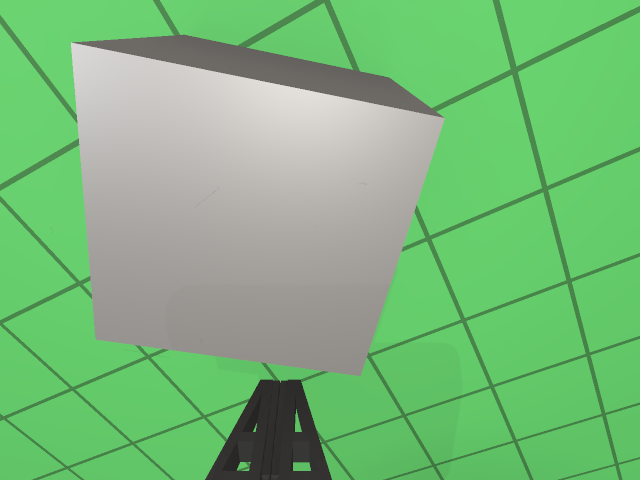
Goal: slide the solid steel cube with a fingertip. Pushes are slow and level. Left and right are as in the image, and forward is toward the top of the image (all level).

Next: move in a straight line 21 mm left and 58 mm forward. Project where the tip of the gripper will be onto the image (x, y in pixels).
(179, 204)

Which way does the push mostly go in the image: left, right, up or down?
up

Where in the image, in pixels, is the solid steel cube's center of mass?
(264, 189)

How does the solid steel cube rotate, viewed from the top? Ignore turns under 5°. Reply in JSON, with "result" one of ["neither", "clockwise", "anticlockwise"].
{"result": "clockwise"}
